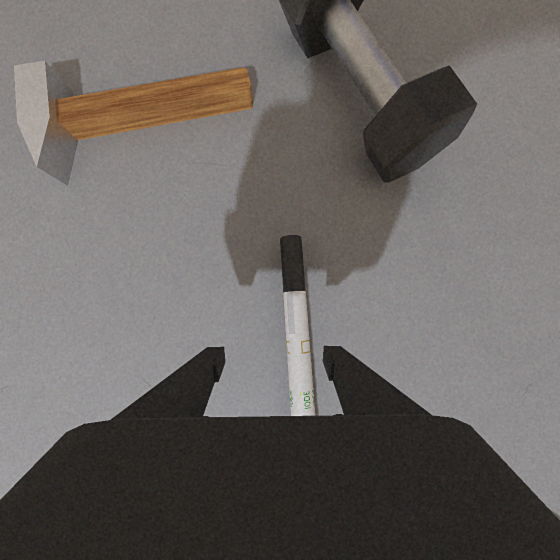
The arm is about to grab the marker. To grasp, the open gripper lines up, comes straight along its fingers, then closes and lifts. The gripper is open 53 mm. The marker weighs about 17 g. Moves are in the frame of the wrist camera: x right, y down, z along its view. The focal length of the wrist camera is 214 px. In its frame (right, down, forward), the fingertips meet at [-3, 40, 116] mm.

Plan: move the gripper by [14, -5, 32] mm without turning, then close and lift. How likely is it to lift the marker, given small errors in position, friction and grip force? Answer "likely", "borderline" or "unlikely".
likely

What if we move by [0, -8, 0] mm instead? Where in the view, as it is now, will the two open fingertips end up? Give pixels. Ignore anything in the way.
[225, 338] and [322, 338]

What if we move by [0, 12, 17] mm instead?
[232, 363] and [317, 362]

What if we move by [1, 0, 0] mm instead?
[227, 354] and [324, 353]
